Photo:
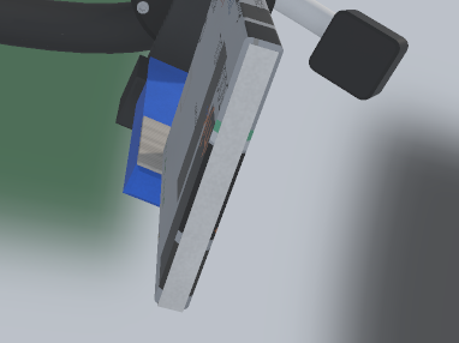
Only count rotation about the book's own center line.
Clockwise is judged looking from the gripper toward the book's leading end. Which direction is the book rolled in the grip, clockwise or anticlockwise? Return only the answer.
clockwise

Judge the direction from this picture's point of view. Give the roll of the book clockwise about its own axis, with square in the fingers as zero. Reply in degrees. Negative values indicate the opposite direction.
-7.4

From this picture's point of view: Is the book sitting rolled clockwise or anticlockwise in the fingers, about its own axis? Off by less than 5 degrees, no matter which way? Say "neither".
anticlockwise

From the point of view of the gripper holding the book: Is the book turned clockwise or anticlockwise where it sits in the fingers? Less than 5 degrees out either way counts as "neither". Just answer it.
clockwise
